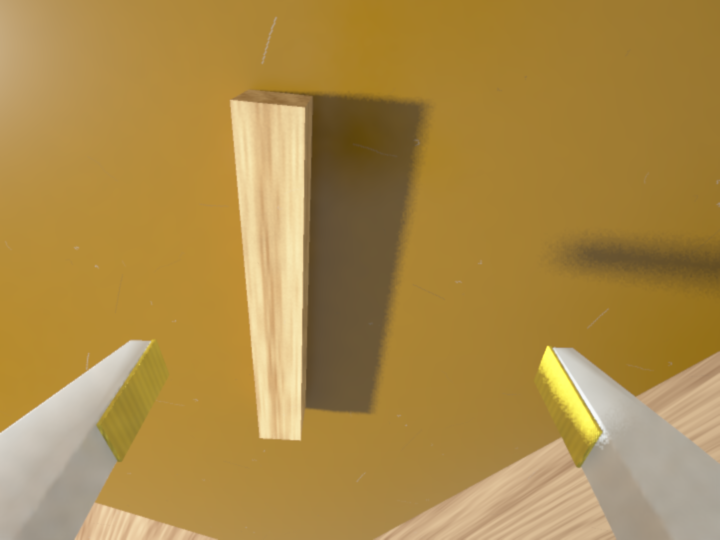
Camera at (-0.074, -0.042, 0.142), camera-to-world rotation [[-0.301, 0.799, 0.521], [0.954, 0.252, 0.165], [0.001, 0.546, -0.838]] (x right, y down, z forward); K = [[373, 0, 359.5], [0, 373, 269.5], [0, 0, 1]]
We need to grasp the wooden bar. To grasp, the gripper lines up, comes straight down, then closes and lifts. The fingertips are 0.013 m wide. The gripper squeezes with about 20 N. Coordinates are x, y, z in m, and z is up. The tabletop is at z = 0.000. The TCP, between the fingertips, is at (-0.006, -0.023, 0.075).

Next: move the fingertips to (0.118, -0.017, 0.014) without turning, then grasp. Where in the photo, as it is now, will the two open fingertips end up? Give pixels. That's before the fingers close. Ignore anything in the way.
(215, 428) and (385, 430)

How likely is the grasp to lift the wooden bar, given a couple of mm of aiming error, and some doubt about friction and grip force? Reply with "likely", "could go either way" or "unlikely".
likely
